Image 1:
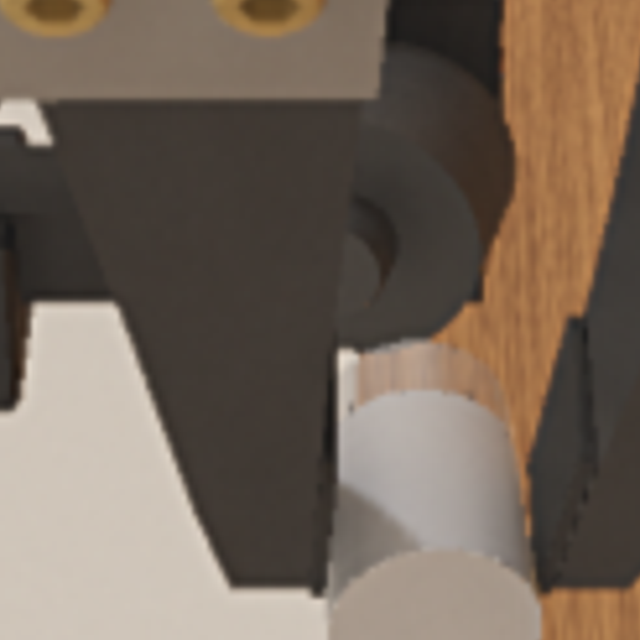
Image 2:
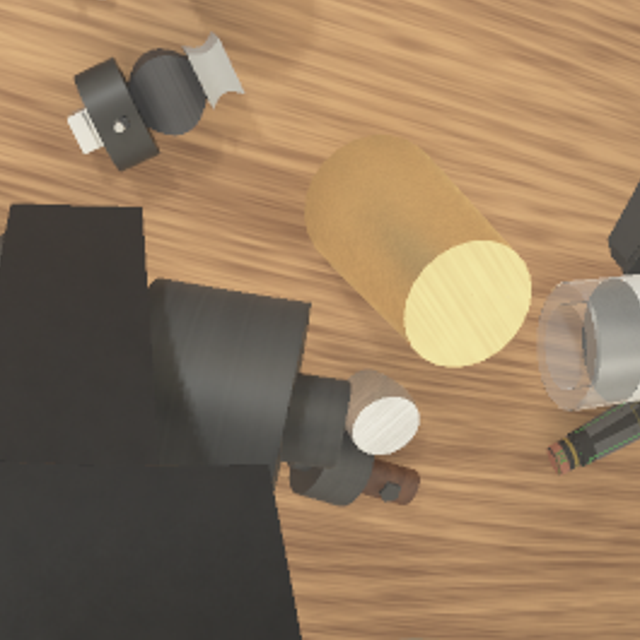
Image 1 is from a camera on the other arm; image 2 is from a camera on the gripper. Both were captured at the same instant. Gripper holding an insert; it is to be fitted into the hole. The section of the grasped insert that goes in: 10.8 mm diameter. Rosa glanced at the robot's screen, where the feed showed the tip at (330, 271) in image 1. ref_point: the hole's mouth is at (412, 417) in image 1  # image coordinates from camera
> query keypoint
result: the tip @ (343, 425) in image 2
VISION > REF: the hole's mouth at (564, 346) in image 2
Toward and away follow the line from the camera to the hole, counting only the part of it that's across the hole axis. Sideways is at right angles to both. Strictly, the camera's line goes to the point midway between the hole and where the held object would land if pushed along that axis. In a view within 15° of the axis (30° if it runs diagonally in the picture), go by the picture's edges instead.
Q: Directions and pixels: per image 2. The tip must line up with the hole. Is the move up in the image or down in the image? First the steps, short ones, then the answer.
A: Tip at (343, 425), hole at (564, 346)
Gap along the axis ≈ 30.3 mm
Pushed straight in, it lands at (573, 402)
Its miss has a component of 56.5 px down in the image
Scale that way ≈ 7.76 px/mm
Offset = 56.5 / 7.76 = 7.3 mm
So: Up

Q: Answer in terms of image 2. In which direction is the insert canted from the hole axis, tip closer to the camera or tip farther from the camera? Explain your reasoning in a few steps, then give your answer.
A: If it were straight, the insert would be seen about 75° from end-on
It's seen about 88° from end-on
Its back end leans 88 - 75 = 13° farther from the camera, so its tip points closer to the camera
So: Closer

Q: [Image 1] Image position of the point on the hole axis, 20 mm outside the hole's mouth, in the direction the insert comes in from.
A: (399, 291)

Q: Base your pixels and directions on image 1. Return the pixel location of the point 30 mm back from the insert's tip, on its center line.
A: (404, 132)

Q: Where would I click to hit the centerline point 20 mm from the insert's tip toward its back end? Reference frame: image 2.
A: (175, 396)

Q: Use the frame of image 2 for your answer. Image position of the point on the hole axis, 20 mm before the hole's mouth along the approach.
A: (421, 360)

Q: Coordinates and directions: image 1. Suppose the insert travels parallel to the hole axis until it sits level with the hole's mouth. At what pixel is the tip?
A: (342, 457)

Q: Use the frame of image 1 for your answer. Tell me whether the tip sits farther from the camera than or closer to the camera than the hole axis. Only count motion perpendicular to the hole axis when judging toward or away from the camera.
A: Farther

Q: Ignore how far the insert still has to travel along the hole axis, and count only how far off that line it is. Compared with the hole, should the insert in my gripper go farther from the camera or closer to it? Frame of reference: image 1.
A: It should go closer to the camera.
